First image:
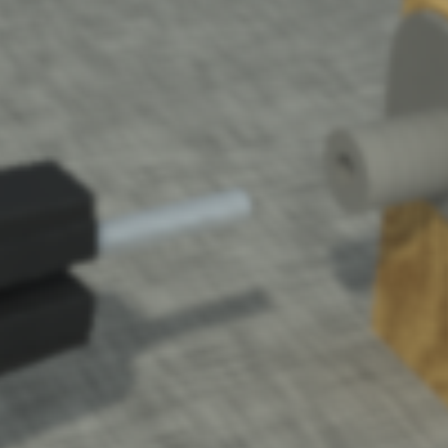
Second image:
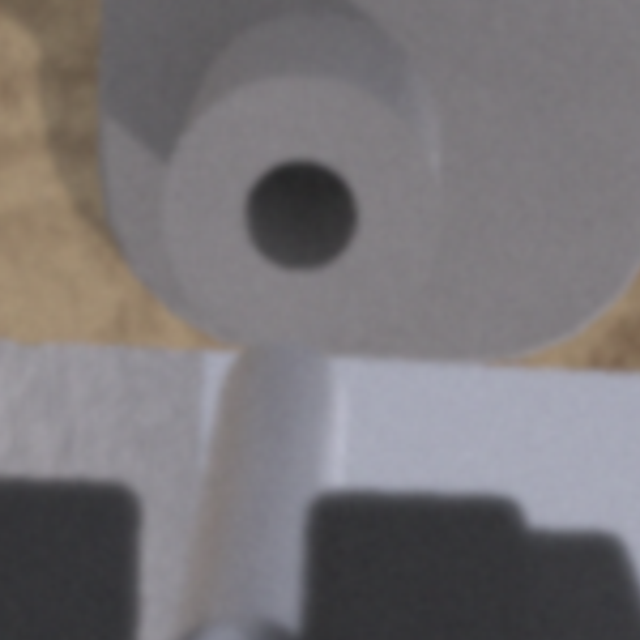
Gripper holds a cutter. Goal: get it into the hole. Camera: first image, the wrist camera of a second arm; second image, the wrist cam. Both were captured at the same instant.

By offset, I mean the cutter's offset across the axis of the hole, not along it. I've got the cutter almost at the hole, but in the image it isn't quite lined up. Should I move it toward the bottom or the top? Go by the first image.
top

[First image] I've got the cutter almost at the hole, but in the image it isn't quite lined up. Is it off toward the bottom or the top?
bottom

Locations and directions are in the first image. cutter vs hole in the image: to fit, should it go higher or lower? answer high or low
high

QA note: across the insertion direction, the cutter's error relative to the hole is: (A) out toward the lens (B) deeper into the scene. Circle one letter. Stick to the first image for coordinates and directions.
A

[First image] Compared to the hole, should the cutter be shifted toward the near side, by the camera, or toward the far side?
Toward the far side, 2.9 mm.
